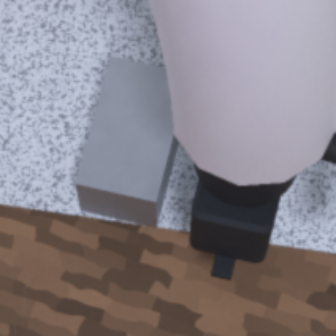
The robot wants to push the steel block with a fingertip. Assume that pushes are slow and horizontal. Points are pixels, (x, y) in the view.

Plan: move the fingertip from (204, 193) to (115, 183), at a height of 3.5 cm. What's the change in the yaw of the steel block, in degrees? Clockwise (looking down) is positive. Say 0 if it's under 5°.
32
